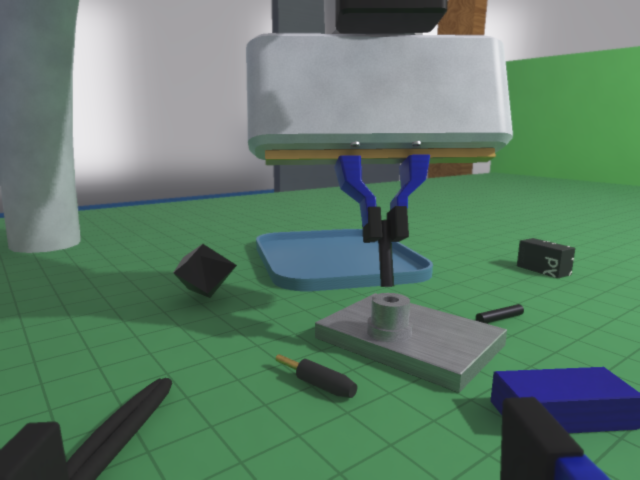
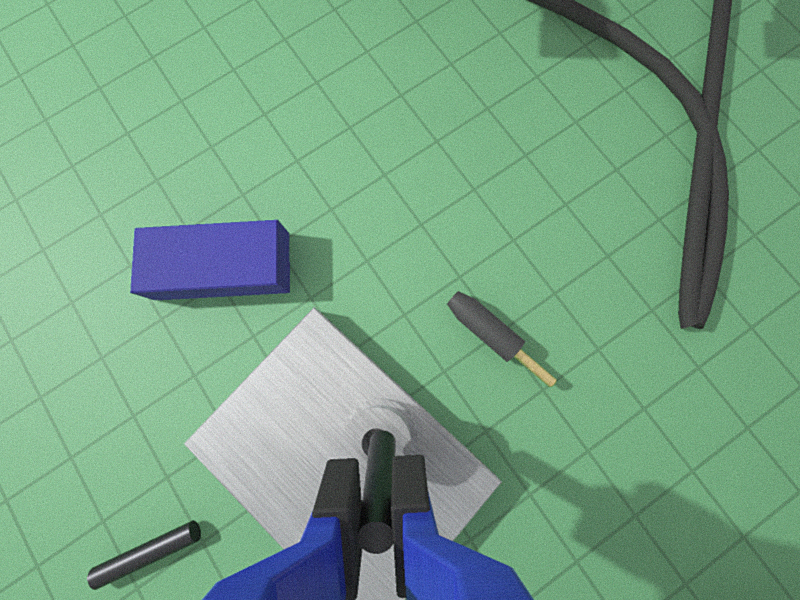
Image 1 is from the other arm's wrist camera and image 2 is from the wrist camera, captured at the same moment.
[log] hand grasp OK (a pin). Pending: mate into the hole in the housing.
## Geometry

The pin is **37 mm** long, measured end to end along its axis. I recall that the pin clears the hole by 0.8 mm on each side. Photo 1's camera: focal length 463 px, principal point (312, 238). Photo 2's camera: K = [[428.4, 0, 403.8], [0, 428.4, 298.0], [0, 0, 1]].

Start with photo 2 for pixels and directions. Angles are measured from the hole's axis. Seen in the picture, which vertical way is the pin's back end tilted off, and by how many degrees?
Down, 22°
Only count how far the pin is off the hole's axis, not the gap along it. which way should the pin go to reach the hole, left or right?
left
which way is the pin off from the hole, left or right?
right
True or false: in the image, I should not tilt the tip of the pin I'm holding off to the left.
True
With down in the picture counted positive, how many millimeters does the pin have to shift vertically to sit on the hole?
1.5 mm
